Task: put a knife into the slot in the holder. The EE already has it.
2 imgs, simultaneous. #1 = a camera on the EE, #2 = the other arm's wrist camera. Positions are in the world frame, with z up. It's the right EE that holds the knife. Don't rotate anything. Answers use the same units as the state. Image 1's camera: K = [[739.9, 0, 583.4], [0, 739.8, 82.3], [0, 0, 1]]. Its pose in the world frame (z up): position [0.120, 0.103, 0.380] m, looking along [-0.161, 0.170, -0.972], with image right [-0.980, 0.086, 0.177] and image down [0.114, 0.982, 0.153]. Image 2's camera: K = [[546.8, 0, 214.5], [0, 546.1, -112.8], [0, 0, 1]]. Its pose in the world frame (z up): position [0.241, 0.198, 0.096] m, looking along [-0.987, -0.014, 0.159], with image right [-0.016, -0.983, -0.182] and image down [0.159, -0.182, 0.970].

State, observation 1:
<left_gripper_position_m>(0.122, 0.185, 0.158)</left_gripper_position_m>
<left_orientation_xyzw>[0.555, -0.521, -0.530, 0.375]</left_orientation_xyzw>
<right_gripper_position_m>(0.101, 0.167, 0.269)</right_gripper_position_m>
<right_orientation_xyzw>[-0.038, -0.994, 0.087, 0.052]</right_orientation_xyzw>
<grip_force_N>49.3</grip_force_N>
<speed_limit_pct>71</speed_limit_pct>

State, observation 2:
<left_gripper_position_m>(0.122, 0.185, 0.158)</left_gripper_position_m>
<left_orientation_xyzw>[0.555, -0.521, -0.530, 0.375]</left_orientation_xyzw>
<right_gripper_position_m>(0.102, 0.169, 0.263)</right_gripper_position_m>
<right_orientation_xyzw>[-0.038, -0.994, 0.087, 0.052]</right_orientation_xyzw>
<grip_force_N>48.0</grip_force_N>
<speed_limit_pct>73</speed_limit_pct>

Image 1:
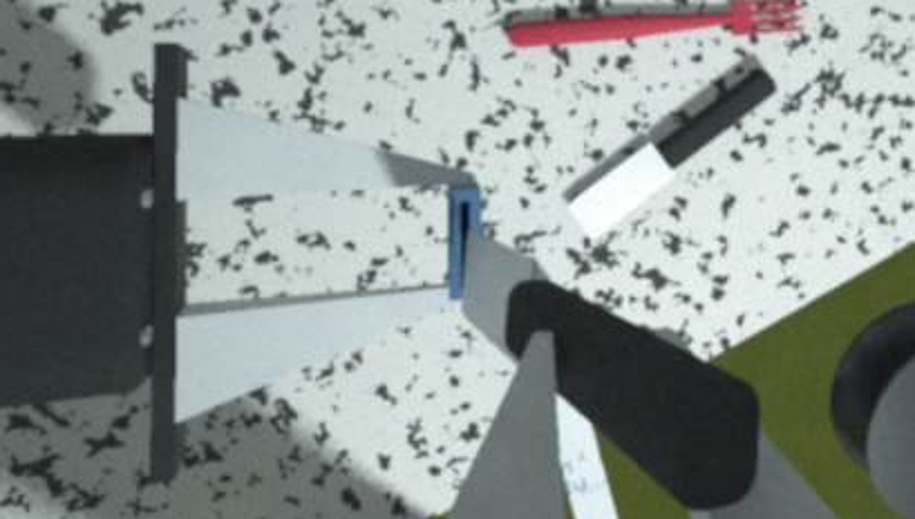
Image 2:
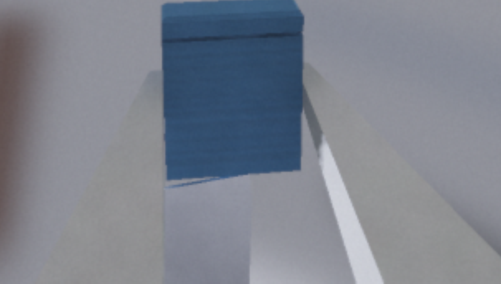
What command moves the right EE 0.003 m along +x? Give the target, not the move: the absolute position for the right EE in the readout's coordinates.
(0.105, 0.169, 0.263)
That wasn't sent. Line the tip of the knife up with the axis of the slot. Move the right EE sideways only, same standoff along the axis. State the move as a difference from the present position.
(-0.001, -0.006, -0.001)
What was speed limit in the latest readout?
73%
